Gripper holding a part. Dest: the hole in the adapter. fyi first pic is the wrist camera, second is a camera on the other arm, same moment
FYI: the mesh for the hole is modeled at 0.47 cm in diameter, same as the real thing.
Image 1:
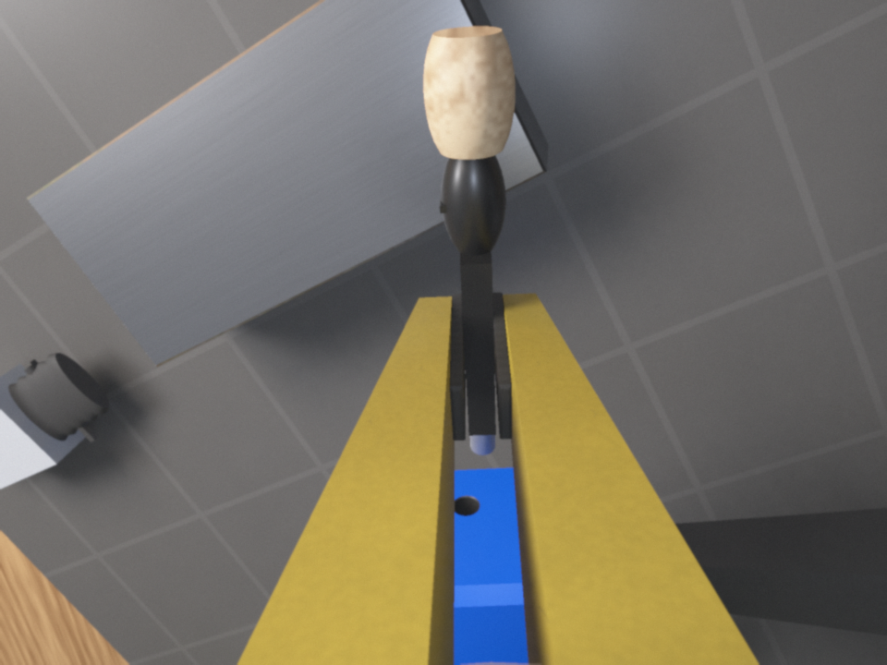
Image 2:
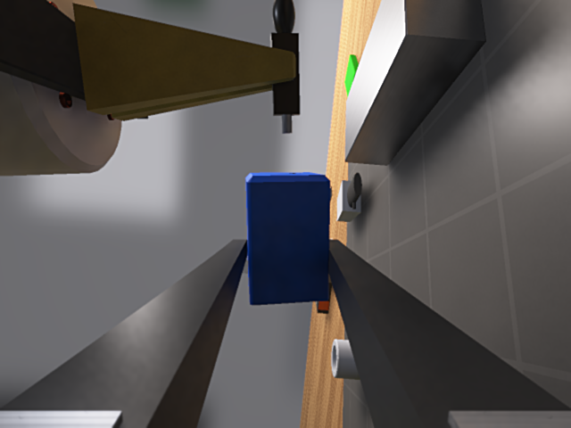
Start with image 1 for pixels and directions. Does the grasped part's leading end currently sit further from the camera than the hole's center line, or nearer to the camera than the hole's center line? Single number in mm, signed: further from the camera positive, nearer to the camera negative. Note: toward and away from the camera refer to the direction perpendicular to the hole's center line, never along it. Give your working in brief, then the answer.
Image 1: leading end at [482, 447], hole at [466, 505]
Image 2: leading end at [287, 133], hole at [293, 173]
Let g be the gap along the axis, d the offset away from image 1's camera, and s the offset to the right in image 1
s ≈ 3.5 mm
In image 1 it looks 9.2 mm out along the axis: 0.71 g + 0.71 d - 0.01 s = 9.2
In image 2 it looks 15.9 mm out along the axis: 1.0 g + 0.01 d - 0.04 s = 15.9
Solving: g = 16.1 mm, d = -3.1 mm
Answer: -3.1
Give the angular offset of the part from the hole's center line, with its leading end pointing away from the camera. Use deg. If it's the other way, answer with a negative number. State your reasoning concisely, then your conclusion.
If it were straight, the part would be seen about 50° from end-on
It's seen about 48° from end-on
Its back end leans 50 - 48 = 2° nearer to the camera, so its leading end points further from the camera
Answer: 2
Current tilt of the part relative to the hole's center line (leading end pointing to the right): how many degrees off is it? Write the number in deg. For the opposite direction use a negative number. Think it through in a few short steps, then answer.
Leading end at [482, 447]
50 mm back along its center line: [471, 148]
If it were straight, that would be at [468, 146]
The difference has a component of 3.0 px to the right
At about 7.86 px/mm, that's 3.0 / 7.86 = 0.4 mm
Its back end leans asin(0.4 / 50) = 0° that way
Answer: 0
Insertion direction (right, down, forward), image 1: [0.07, 0.86, 0.51]
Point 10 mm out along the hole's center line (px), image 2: [293, 149]
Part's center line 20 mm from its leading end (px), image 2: [285, 80]
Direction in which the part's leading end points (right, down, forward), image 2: [0.03, 0.98, 0.18]
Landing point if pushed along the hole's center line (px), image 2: [287, 173]
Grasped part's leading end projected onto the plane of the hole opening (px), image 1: [486, 516]
